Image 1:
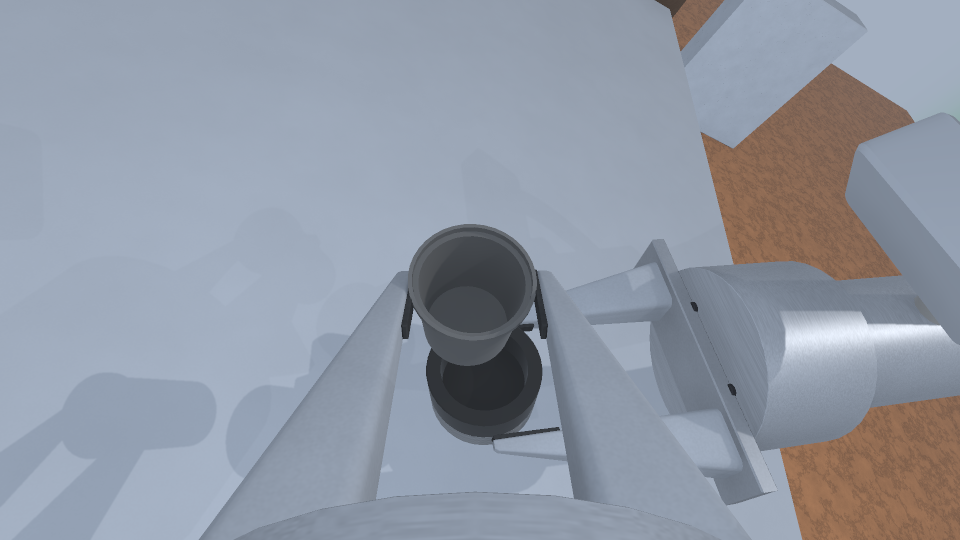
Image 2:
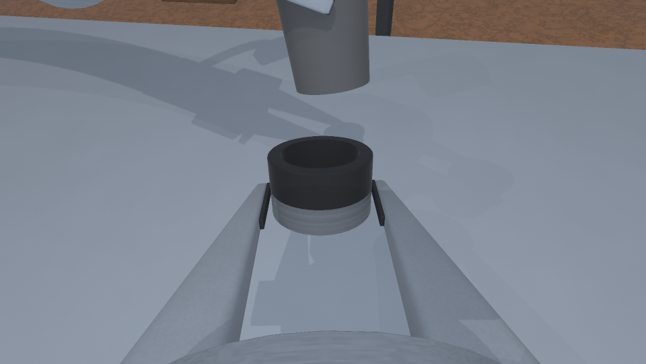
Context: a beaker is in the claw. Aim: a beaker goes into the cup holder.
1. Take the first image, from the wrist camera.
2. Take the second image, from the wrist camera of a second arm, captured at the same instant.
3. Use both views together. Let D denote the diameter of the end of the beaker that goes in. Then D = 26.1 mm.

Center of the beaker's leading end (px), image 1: [467, 323]
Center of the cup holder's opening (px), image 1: [484, 367]
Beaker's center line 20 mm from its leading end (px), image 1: [470, 296]
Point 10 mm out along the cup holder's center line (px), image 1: [485, 355]
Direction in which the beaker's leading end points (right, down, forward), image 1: [-0.06, 0.45, 0.89]
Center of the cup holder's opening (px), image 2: [320, 152]
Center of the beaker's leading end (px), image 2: [332, 84]
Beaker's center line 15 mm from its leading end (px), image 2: [327, 39]
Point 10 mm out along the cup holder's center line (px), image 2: [319, 126]
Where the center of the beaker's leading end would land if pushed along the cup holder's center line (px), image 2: [333, 147]
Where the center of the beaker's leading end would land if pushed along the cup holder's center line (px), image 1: [467, 355]

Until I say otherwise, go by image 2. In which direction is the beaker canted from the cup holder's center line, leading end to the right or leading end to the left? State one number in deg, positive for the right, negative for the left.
6.8

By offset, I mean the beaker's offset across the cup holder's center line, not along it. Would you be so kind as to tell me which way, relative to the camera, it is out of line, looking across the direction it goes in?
Away from the camera

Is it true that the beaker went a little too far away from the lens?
Yes

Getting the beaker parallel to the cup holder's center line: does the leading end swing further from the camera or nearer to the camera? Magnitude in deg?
2.1 degrees nearer

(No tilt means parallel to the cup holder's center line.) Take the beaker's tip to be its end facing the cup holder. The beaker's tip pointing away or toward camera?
away

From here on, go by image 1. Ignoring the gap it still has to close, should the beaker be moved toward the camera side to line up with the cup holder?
Yes

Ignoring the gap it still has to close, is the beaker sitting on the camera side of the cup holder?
No
